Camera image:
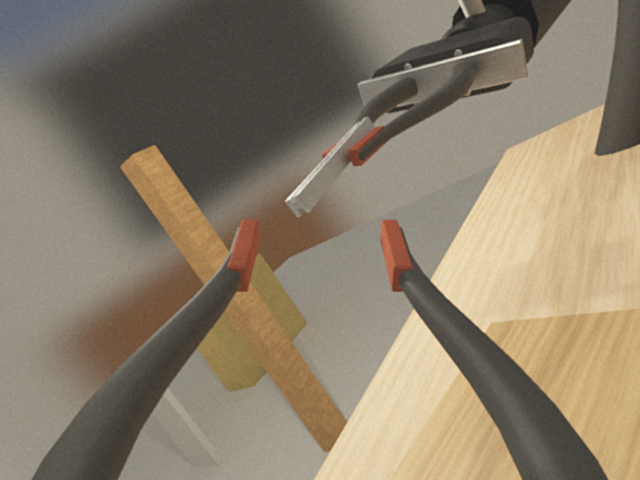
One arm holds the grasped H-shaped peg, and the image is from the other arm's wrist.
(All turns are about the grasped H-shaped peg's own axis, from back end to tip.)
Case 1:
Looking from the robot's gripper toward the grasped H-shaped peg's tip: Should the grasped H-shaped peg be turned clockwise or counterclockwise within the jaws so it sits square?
Counterclockwise
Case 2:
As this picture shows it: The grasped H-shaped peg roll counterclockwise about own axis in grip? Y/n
Yes
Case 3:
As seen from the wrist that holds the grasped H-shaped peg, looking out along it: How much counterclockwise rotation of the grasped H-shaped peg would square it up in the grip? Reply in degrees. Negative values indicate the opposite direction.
17
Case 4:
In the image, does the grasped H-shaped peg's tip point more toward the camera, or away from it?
Toward
